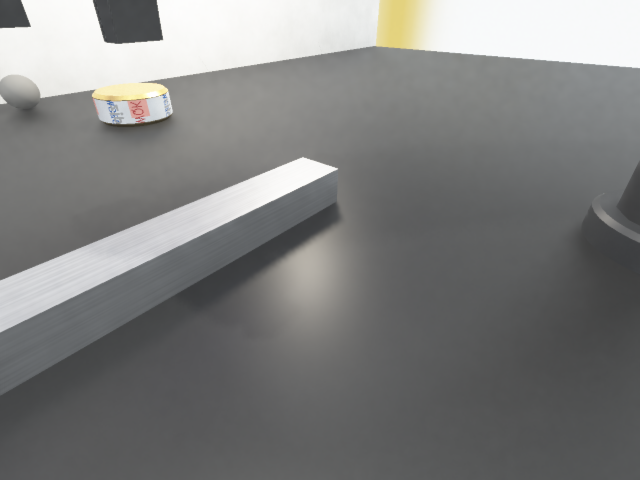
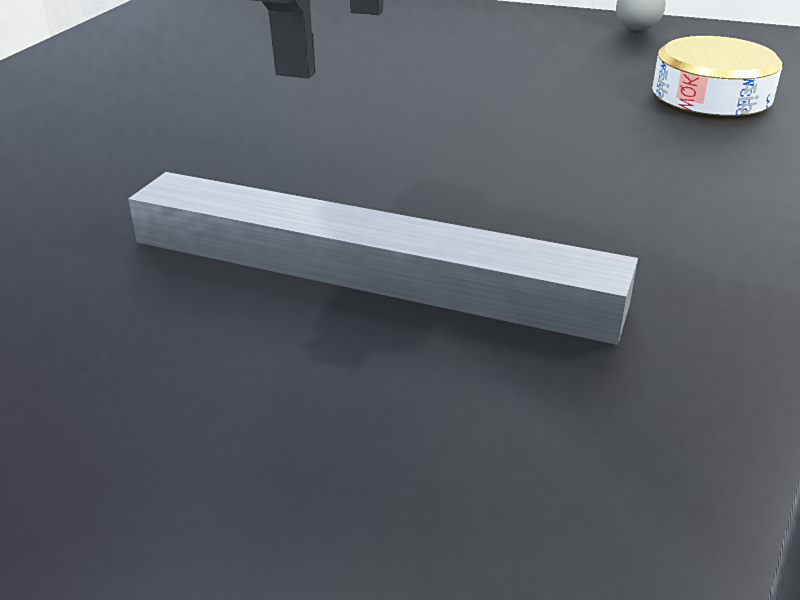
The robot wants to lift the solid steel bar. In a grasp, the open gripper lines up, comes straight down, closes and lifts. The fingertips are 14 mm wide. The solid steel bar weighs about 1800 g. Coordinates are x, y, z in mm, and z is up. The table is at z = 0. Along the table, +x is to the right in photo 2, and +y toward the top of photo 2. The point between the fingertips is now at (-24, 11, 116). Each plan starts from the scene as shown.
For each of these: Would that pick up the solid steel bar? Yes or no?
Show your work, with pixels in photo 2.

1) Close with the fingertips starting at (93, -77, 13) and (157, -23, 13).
Open fingertips: (610, 350) and (722, 280)
Their height above the table: 13 mm
Way in: clear.
Between the pads: nothing. They close 3 mm to the side of it.
Answer: No

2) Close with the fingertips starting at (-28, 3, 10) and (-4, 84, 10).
Open fingertips: (334, 256) and (384, 184)
Their height above the table: 10 mm
Way in: a finger hits the solid steel bar at (346, 232).
Answer: No
